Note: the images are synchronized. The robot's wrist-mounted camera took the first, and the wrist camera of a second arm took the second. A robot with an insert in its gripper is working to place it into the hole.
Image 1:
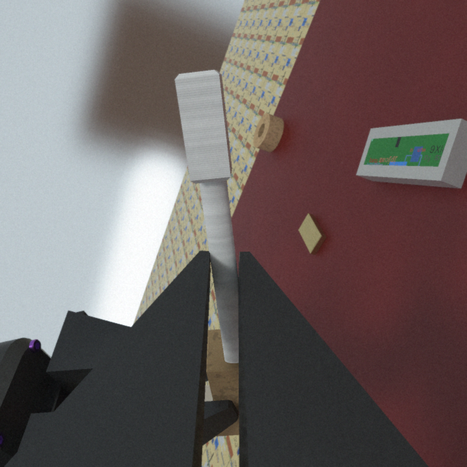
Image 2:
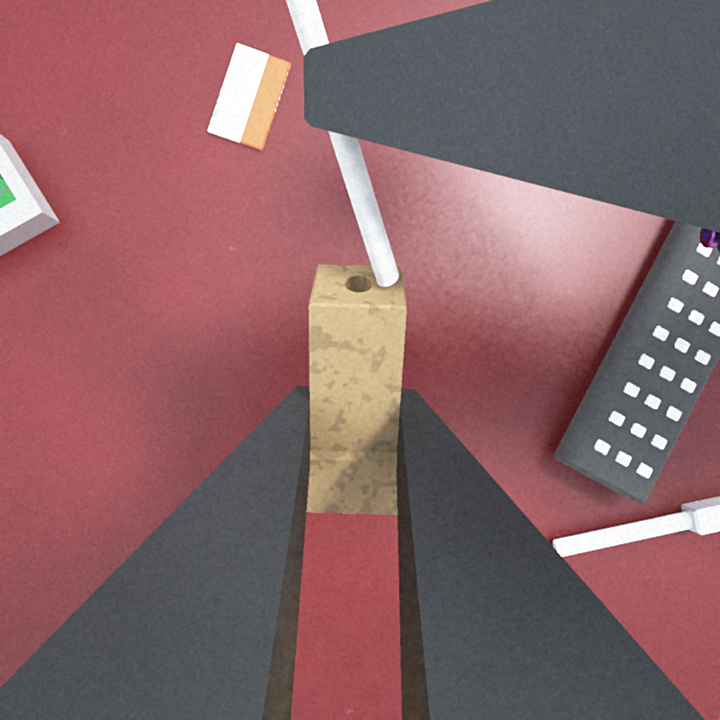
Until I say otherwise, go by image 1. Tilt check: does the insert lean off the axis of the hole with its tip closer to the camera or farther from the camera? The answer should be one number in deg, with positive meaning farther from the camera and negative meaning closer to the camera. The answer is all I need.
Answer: -19.1
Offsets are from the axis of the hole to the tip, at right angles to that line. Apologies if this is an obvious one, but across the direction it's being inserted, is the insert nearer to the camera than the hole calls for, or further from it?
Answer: nearer
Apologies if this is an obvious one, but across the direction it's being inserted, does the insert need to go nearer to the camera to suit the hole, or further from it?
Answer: further
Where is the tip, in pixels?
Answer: (236, 359)
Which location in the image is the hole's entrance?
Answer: (236, 347)
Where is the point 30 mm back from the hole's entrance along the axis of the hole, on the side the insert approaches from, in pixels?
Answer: (226, 281)
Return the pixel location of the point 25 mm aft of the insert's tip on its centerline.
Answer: (226, 285)
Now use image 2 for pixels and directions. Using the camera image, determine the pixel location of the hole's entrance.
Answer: (358, 283)
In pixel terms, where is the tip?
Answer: (387, 277)
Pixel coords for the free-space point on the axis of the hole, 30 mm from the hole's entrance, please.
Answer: (364, 89)
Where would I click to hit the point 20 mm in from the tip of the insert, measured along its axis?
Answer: (350, 160)
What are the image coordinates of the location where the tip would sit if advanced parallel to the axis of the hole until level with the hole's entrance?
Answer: (387, 284)
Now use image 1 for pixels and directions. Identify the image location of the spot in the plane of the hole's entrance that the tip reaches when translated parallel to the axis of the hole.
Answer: (236, 361)
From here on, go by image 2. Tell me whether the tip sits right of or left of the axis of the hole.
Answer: right
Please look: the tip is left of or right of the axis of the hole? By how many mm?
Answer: 4.8 mm right
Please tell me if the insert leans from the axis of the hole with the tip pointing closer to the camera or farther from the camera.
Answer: farther
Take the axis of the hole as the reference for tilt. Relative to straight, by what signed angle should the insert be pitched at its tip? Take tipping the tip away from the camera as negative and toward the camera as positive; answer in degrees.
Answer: +1.6°
